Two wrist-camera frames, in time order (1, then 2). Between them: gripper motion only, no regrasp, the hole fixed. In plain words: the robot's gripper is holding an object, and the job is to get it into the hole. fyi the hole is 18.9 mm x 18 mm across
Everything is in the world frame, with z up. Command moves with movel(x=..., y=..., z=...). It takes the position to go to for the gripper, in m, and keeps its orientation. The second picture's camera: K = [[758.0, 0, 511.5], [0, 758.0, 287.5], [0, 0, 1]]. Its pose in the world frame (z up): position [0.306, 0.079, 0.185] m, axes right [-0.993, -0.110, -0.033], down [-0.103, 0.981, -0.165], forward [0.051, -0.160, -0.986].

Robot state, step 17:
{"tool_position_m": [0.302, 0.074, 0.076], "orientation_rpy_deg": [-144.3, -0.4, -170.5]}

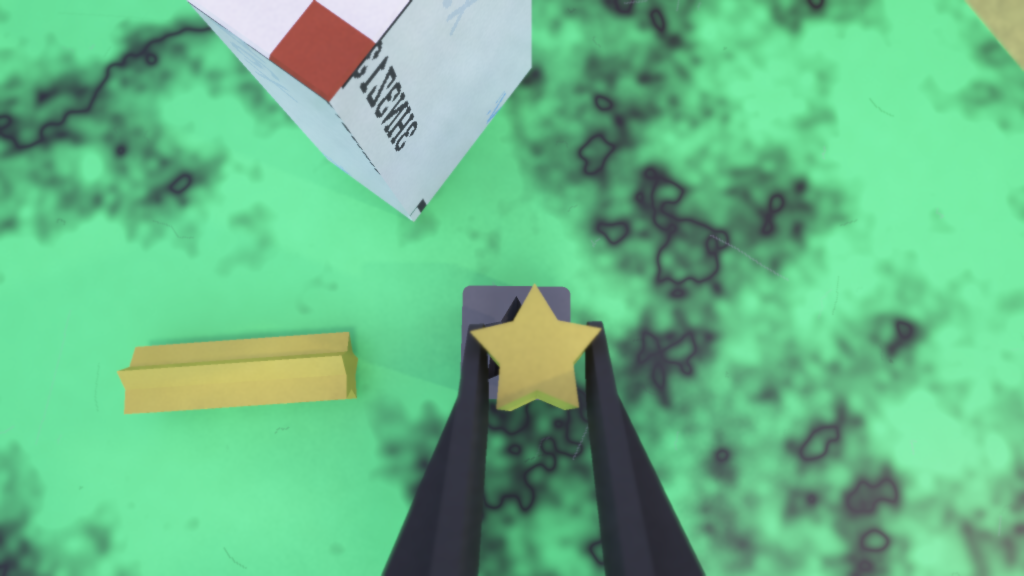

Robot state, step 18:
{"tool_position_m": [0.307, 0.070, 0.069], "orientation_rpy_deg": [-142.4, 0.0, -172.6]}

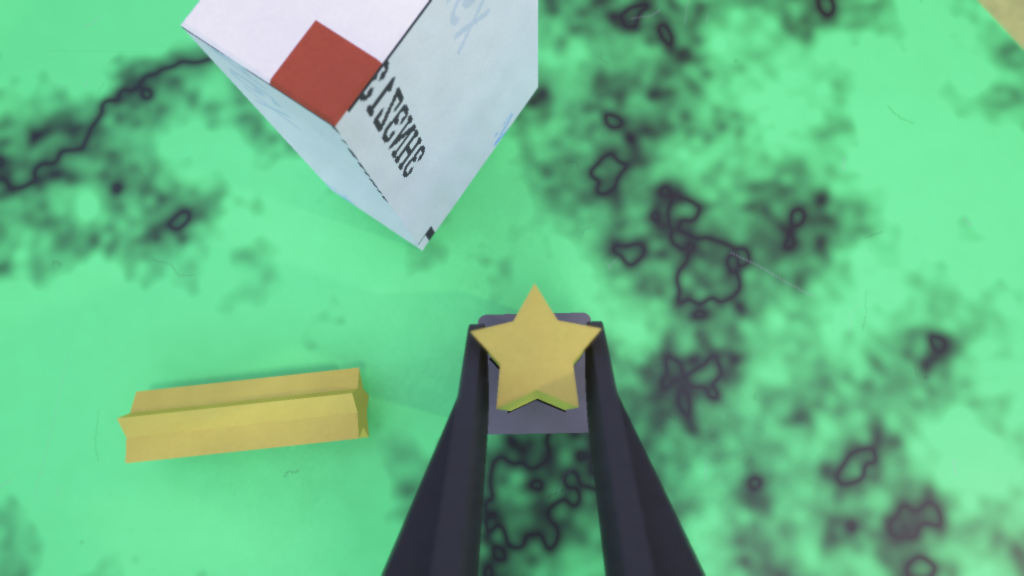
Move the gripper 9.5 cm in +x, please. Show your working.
Now at [0.307, 0.070, 0.069]
Move by [0.095, 0.000, 0.000]
x: 0.307 + 0.095 = 0.402
y: 0.070 + 0.000 = 0.070
z: 0.069 + 0.000 = 0.069
Final answer: movel(x=0.402, y=0.070, z=0.069)
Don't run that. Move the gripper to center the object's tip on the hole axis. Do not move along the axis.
movel(x=0.307, y=0.070, z=0.069)
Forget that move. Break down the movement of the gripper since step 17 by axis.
[0.005, -0.004, -0.007]
